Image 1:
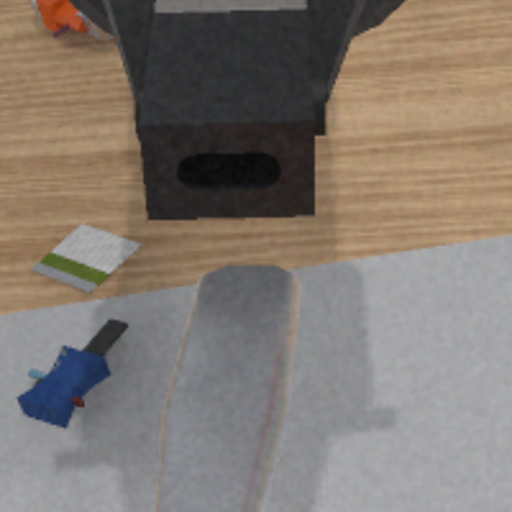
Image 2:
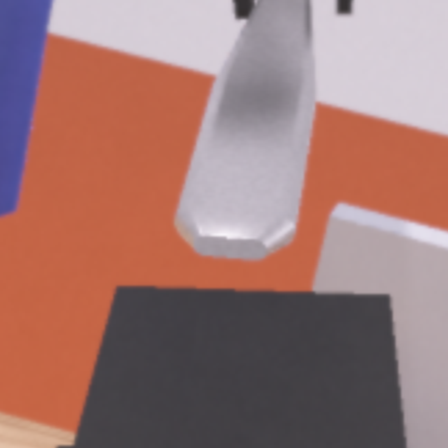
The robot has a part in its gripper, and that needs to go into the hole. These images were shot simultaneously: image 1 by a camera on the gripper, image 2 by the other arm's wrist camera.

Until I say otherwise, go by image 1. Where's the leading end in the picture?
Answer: x=251, y=274
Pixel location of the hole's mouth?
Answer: x=228, y=171
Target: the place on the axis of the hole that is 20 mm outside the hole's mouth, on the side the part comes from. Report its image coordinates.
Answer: x=226, y=252
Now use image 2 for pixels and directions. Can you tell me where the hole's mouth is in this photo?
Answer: x=251, y=366
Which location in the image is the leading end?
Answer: x=230, y=247
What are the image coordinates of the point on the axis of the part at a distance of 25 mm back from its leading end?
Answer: x=256, y=131
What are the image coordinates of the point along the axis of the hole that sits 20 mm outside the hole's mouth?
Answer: x=259, y=270
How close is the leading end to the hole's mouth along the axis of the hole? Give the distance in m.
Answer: 0.0251 m
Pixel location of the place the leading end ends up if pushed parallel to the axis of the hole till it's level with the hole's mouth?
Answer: x=215, y=364
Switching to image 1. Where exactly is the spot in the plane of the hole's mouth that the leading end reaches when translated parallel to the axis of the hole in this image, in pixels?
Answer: x=252, y=170
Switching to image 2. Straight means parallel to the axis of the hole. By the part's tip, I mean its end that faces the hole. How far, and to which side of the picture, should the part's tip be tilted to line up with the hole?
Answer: 3° to the right
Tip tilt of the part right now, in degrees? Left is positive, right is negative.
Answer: +3°
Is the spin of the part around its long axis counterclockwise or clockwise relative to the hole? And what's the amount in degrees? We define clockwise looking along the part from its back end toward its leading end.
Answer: 2 degrees counterclockwise
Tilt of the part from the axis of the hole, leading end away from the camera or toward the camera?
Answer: Away
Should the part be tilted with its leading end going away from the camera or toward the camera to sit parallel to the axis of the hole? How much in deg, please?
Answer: 9 degrees toward
